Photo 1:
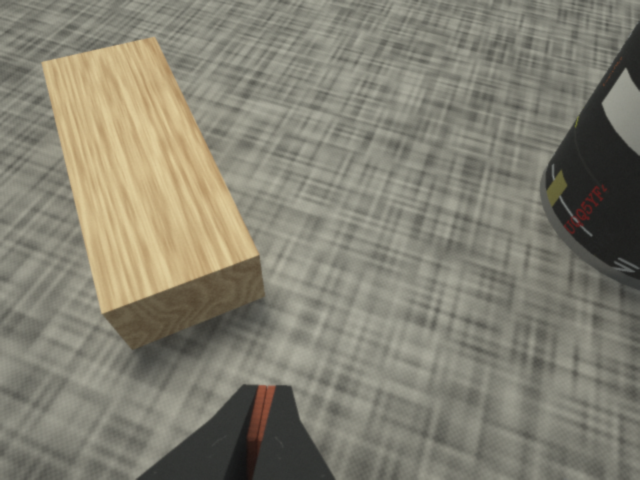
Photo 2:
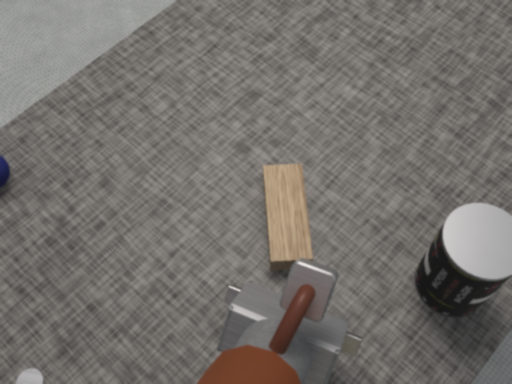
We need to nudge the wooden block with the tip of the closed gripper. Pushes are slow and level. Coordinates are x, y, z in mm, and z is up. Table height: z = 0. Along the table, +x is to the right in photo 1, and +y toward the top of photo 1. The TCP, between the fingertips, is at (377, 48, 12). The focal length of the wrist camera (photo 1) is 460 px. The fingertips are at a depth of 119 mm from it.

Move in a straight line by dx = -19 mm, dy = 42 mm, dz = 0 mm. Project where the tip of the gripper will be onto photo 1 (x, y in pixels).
(213, 265)

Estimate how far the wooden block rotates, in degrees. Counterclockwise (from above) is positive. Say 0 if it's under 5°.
0
